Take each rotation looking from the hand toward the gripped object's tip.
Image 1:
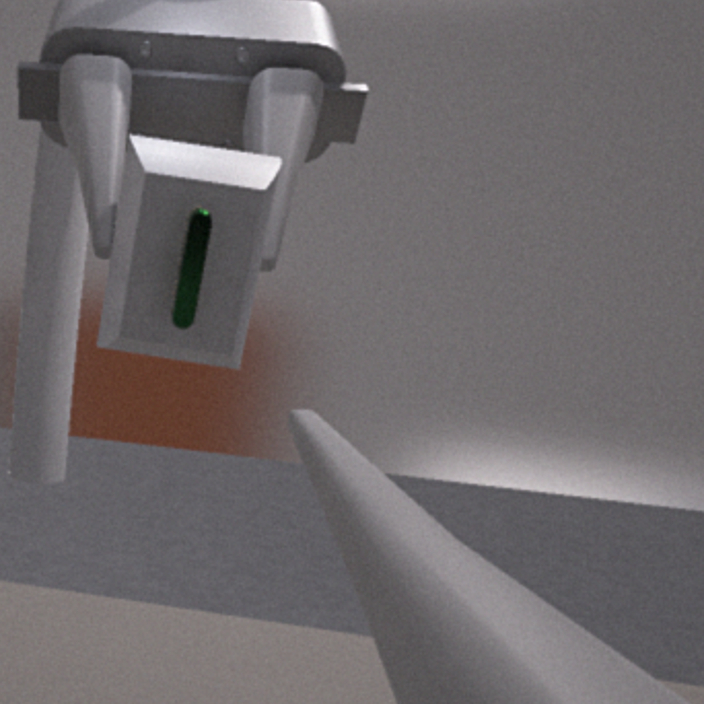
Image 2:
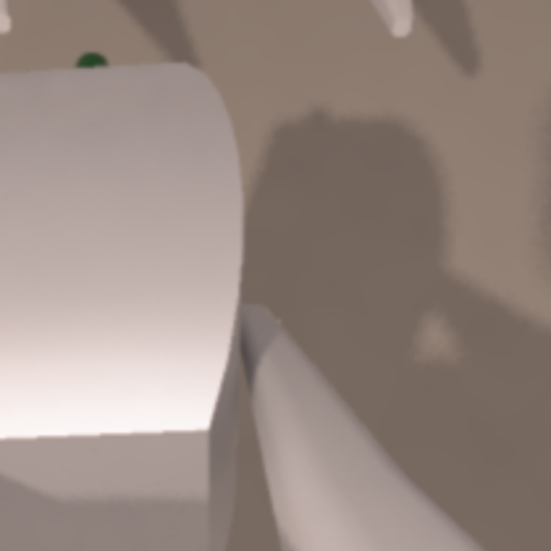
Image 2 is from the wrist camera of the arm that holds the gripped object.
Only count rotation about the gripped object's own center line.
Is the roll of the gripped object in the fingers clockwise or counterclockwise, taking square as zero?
counterclockwise
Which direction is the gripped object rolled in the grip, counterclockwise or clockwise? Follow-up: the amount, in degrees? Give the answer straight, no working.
4 deg counterclockwise
